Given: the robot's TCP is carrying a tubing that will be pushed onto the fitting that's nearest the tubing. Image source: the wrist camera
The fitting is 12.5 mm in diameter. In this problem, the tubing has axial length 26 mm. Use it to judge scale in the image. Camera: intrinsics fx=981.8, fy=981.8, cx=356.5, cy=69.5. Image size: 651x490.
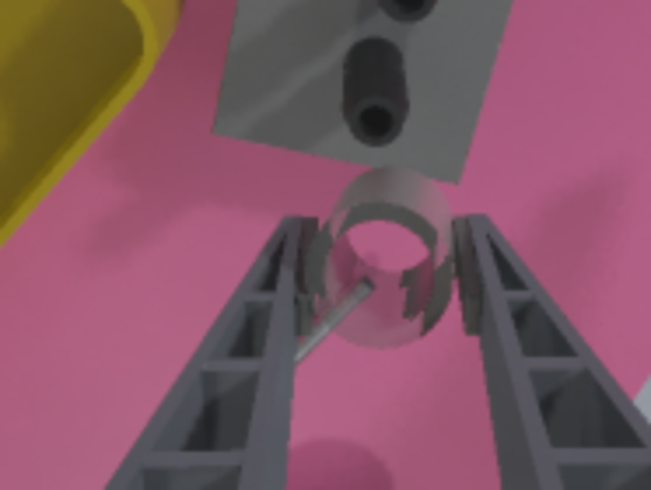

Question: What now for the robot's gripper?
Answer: Swing the tubing's back end 4° right and 17° to the far side, pivoting on its leading end. Shift the tubing 2 mm left. Then guide it straight on.
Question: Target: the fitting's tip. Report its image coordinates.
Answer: (375, 121)
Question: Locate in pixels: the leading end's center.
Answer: (391, 226)
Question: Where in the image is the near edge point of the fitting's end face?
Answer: (374, 96)
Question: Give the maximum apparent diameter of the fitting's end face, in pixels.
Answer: 55
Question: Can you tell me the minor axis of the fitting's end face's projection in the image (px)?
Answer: 50
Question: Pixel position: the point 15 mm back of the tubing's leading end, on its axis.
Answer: (385, 252)
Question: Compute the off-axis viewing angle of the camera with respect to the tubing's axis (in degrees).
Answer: 13
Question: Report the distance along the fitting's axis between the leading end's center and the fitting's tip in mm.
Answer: 37 mm
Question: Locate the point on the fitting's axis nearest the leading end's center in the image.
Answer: (379, 226)
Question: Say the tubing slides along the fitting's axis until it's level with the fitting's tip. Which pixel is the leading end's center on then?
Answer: (386, 121)
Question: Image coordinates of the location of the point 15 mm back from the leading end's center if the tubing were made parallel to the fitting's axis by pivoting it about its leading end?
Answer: (395, 285)
